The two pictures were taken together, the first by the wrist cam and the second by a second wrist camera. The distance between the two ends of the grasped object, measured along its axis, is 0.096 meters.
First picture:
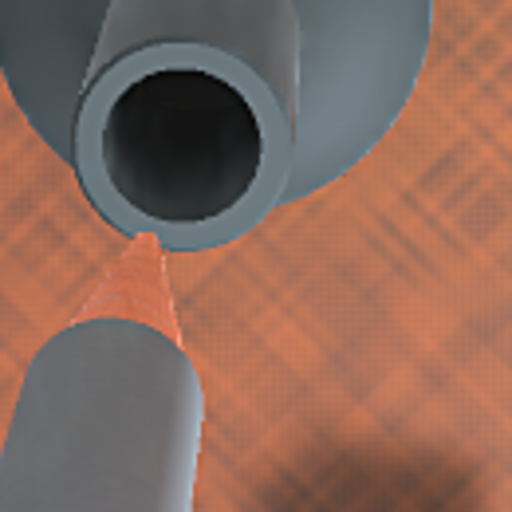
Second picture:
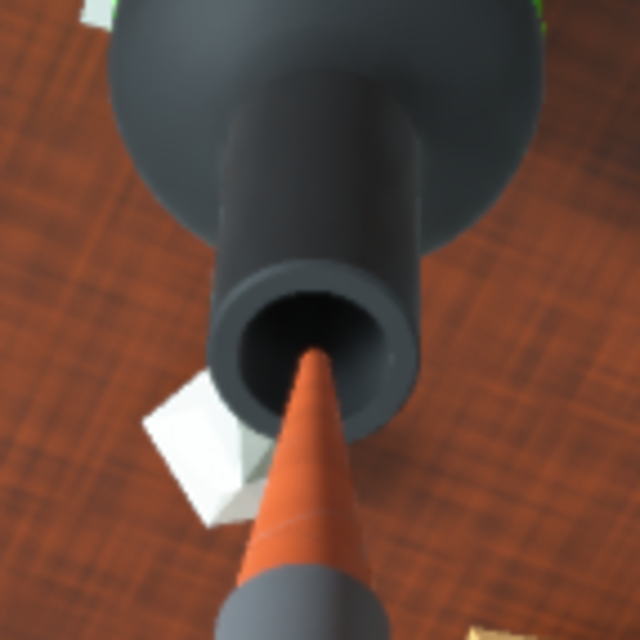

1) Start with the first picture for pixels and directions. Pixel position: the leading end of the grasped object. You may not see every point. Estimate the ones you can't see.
(145, 244)

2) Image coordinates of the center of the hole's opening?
(181, 145)

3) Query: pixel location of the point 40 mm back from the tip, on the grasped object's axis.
(98, 466)

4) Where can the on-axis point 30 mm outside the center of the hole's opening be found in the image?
(154, 281)

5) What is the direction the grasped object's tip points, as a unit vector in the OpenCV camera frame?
[0.05, -0.23, 0.97]

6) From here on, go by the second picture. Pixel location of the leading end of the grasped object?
(315, 362)

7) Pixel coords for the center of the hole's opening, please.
(313, 358)

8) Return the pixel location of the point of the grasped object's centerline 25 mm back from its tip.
(306, 581)

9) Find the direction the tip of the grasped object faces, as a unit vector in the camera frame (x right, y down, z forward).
[0.00, -0.55, 0.83]

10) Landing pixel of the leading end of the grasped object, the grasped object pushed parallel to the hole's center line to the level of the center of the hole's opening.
(318, 298)

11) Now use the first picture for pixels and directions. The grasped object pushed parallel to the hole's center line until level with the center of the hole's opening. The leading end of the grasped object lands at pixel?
(153, 208)

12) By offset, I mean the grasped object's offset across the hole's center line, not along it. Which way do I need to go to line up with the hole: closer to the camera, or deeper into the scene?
Closer to the camera.

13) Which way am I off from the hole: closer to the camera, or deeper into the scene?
Deeper into the scene.

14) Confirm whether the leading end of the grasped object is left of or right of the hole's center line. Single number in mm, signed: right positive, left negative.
-0.9

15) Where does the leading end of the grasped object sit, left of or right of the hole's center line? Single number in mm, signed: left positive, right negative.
0.9
